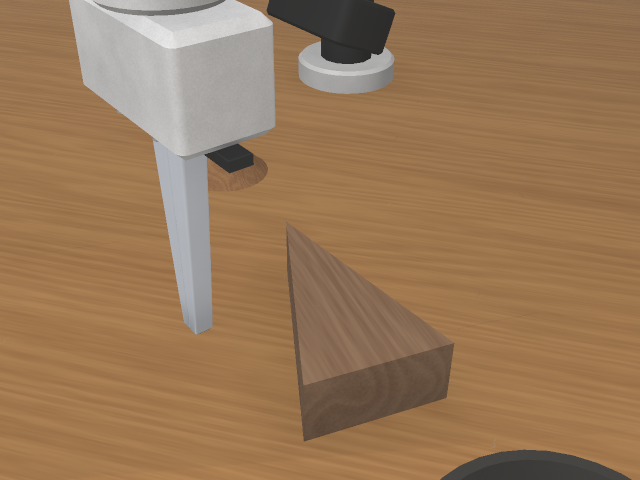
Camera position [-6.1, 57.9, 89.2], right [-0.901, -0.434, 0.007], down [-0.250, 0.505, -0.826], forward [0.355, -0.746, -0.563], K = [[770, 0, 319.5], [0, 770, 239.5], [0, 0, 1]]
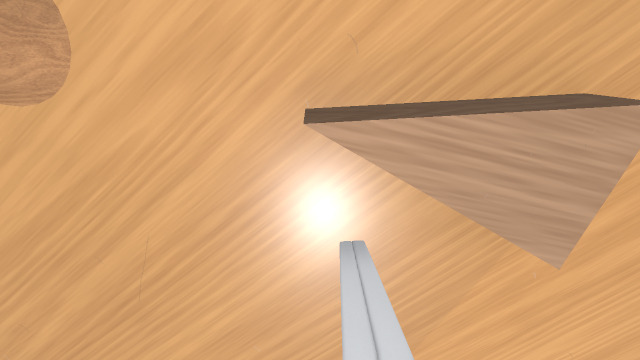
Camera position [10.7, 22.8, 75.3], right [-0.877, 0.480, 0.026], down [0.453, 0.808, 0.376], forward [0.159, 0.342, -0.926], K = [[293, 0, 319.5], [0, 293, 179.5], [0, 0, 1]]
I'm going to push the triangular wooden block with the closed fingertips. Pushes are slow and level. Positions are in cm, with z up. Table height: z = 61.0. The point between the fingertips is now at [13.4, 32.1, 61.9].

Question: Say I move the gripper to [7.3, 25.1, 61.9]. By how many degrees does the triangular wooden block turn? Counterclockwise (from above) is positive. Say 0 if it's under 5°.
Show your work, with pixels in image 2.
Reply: The push goes from [351, 247] to [407, 69].
In image 2, it goes mostly up.
The center of mass is at [489, 159]. Projected to the push's height, it's at [478, 153].
The push's line passes left of the center of mass.
Pushing up, left of the center of mass, turns it clockwise.
Answer: -37

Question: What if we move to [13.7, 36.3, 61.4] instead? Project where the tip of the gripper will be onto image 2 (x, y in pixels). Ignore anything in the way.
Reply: [376, 294]

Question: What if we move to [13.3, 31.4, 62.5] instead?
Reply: [350, 243]
